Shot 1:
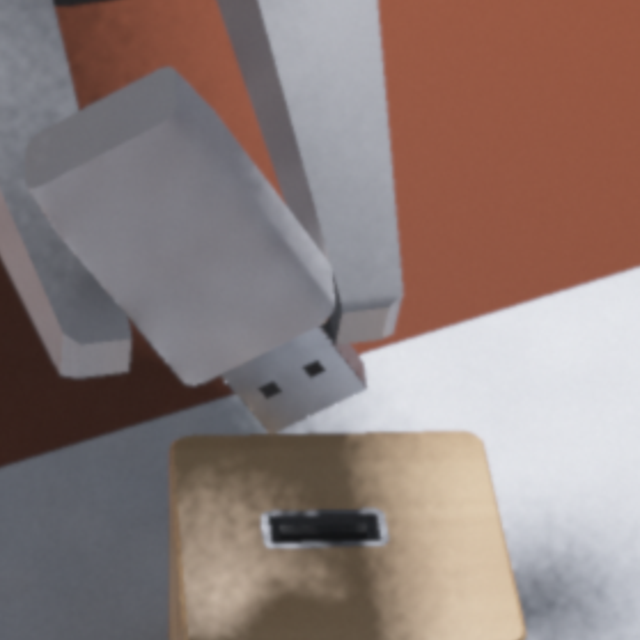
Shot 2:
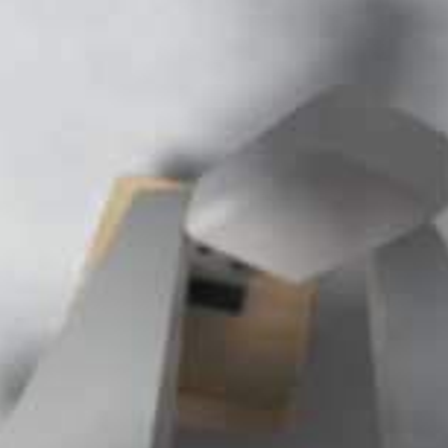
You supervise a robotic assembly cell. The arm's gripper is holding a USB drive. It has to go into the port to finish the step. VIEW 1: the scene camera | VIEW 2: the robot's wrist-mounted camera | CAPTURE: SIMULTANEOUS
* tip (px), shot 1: (318, 399)
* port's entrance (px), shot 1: (324, 528)
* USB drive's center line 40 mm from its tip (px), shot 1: (107, 136)
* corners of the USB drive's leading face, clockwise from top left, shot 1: (268, 409), (365, 362), (369, 390), (270, 437)
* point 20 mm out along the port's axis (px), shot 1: (333, 385)
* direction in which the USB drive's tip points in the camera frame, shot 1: [0.45, 0.59, 0.67]
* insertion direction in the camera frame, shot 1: [-0.10, 0.74, 0.66]
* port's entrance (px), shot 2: (204, 292)
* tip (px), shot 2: (204, 254)
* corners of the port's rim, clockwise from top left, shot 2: (170, 272), (246, 286), (239, 313), (162, 297)
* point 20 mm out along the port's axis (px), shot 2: (193, 242)
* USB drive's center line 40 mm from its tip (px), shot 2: (391, 148)
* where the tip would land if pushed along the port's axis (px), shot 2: (212, 297)
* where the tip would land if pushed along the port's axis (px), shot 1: (311, 525)

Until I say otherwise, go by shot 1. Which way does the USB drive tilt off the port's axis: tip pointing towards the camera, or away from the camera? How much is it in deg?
away, 7.1°

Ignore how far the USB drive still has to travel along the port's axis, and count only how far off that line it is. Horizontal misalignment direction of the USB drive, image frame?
left

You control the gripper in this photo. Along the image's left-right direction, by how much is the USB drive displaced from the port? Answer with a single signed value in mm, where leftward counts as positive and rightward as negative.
+1.5 mm

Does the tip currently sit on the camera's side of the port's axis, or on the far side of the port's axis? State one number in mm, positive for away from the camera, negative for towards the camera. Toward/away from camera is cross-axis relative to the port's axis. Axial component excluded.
0.4

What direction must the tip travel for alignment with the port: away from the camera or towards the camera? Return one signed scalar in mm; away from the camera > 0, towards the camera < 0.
-0.4

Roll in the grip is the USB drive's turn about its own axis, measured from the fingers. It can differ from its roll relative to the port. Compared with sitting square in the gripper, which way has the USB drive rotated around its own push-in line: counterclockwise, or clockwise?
It has rotated clockwise, by 13.5 degrees.
